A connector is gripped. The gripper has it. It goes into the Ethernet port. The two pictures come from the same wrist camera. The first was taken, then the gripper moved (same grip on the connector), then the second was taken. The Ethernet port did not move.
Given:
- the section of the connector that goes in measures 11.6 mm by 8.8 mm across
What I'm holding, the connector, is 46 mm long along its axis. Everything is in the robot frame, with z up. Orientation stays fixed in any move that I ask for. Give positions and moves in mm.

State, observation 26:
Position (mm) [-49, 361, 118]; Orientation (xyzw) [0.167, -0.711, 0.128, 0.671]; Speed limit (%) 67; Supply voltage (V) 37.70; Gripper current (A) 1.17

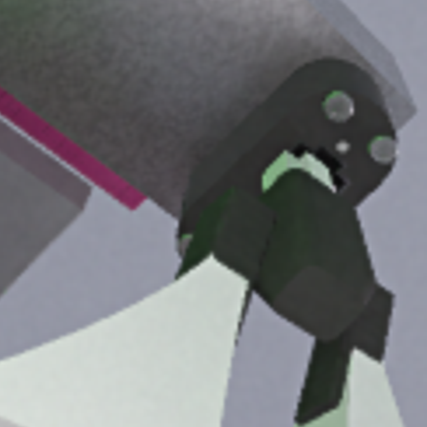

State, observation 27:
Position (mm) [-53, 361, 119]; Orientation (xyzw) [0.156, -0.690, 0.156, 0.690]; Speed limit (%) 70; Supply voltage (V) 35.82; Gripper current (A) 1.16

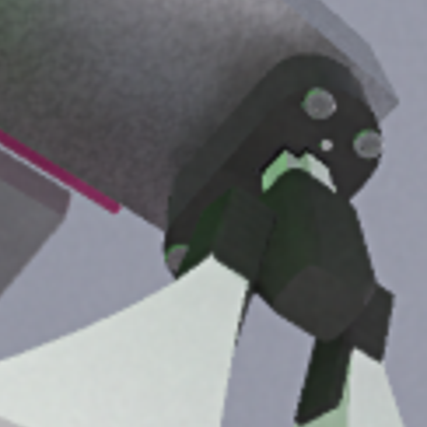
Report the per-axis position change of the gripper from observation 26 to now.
[-4, 0, 1]
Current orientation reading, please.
[0.156, -0.690, 0.156, 0.690]
